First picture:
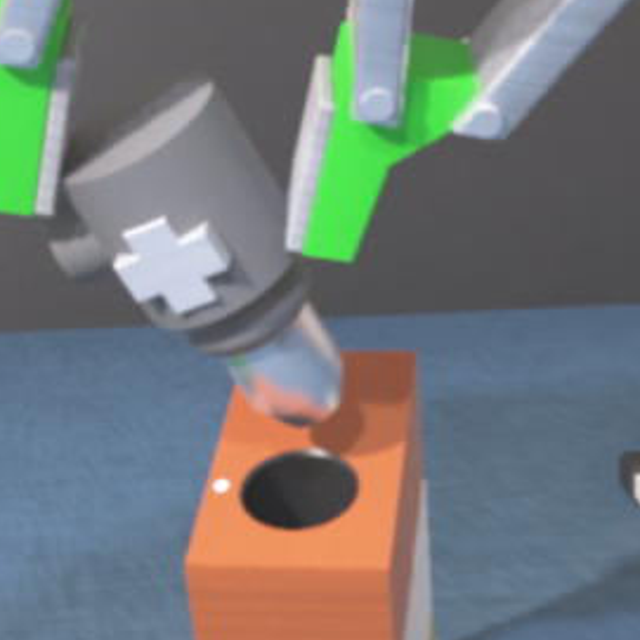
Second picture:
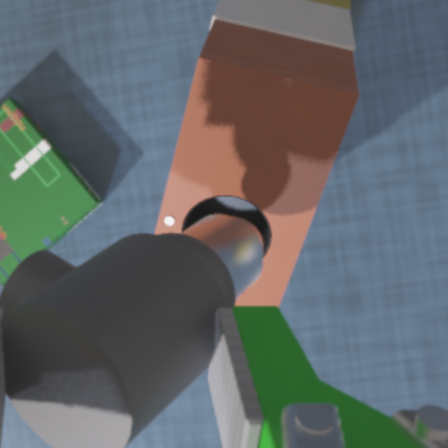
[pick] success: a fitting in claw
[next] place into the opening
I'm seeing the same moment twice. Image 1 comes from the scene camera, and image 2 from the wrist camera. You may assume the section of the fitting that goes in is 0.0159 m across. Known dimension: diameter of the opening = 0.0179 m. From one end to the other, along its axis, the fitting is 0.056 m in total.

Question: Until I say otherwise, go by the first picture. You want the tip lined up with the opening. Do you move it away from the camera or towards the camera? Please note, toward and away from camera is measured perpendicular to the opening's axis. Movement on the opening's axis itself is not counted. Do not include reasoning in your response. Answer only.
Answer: towards

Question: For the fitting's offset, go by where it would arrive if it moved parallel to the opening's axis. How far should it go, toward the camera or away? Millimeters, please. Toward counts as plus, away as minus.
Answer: +6 mm

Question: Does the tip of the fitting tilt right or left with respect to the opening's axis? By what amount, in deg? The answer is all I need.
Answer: right, 24°

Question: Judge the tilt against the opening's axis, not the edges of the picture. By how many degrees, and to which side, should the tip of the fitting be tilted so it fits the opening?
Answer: 24° to the left

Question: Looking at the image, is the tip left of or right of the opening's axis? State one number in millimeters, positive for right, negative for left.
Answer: +3
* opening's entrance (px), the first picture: (299, 488)
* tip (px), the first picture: (314, 405)
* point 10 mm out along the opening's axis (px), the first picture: (295, 438)
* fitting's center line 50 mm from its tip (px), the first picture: (152, 156)
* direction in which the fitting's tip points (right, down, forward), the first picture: [0.43, 0.80, 0.42]
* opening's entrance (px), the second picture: (225, 235)
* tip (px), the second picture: (239, 241)
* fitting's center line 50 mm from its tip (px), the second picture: (83, 365)
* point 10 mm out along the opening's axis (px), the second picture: (221, 259)
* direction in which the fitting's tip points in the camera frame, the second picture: [0.62, -0.39, 0.68]
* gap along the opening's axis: 12 mm
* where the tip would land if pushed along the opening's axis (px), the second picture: (244, 213)
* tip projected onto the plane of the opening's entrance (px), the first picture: (319, 463)

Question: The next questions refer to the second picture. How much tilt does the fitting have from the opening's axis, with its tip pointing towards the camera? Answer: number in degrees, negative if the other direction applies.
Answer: -1
